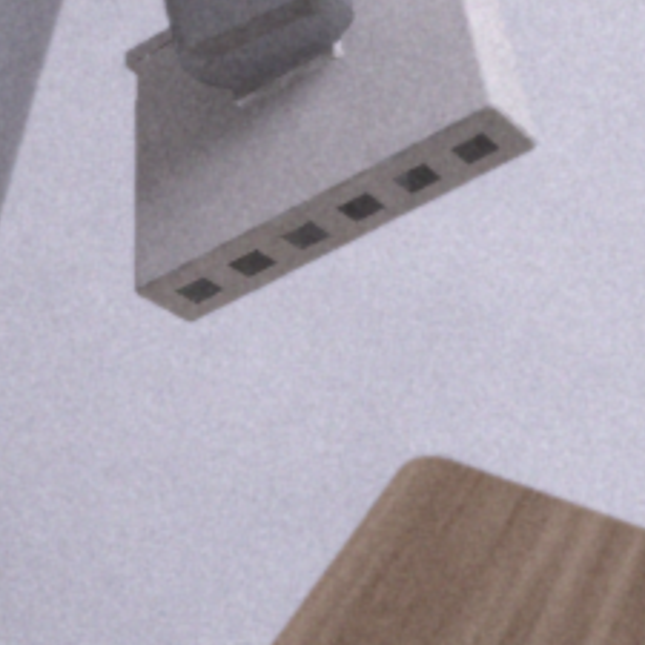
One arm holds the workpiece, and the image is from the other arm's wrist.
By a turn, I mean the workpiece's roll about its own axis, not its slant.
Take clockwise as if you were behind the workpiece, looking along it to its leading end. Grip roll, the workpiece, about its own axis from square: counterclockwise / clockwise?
clockwise
